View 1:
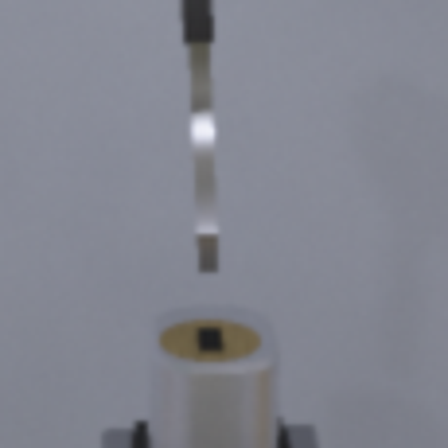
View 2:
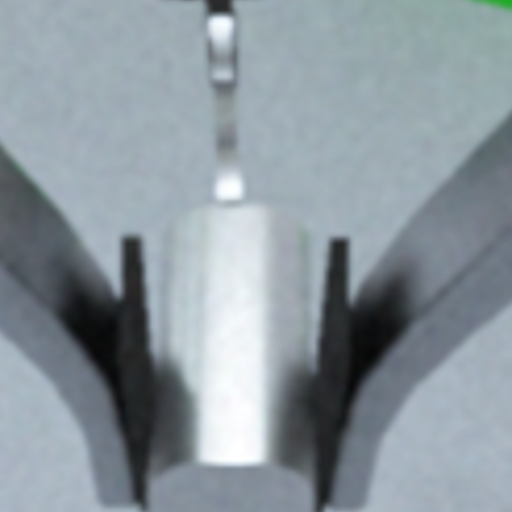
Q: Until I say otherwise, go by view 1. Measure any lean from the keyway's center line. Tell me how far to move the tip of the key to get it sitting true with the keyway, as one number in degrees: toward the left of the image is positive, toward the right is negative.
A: 3°
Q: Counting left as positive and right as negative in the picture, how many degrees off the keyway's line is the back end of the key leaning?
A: 3°
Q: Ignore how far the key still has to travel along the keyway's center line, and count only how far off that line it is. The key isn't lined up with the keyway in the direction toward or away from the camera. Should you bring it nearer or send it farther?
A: Nearer
